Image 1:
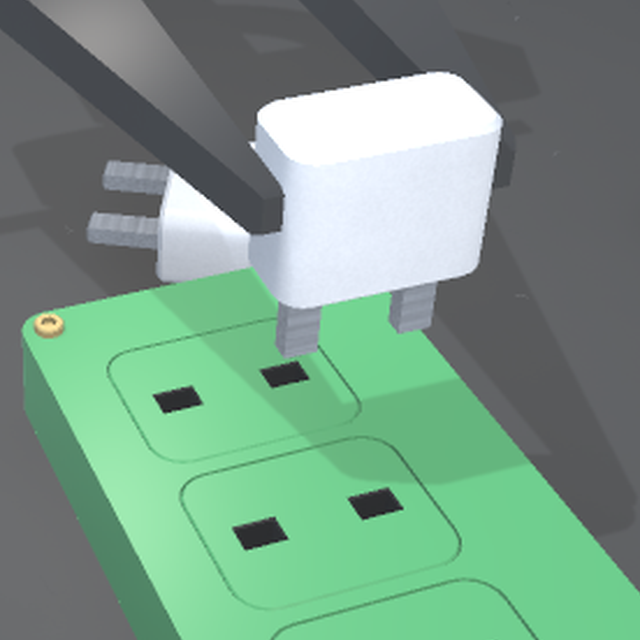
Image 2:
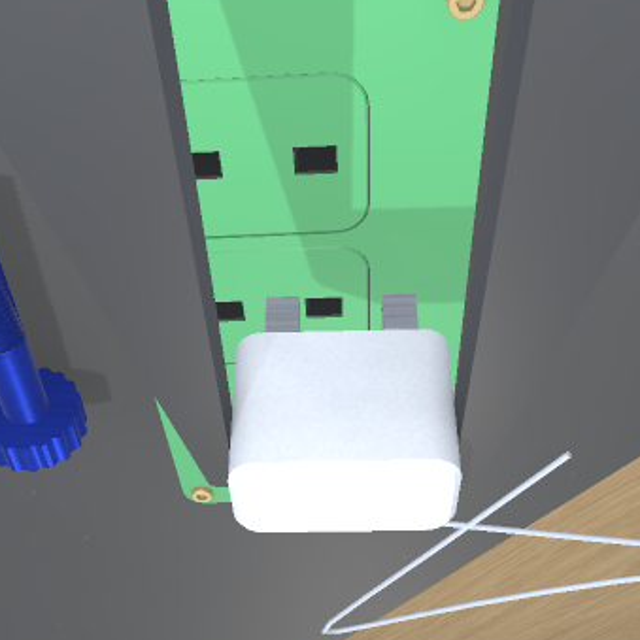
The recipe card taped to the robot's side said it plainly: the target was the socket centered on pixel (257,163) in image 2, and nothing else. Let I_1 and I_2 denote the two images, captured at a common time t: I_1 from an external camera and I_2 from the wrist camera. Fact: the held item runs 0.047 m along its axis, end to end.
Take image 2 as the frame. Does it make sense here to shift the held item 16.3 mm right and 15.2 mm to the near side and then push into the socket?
Not yet. That move goes the wrong way. Shift the held item 16.3 mm left and 15.2 mm to the near side. Then guide it straight in.
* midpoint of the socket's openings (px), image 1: [231, 386]
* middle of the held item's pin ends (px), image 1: [352, 338]
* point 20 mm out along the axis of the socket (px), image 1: [237, 303]
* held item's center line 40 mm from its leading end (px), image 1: [375, 147]
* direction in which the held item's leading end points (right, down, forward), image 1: [0.02, 0.80, 0.59]
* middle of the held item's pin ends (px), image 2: [340, 301]
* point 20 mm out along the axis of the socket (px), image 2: [253, 234]
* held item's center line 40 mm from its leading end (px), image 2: [343, 469]
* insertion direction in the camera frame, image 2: [0.01, -0.85, 0.53]
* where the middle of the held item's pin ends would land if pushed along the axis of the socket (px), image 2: [339, 230]
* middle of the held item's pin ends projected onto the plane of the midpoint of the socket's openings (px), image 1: [342, 423]

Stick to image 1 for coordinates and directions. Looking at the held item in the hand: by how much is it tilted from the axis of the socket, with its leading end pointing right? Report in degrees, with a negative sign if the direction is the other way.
0
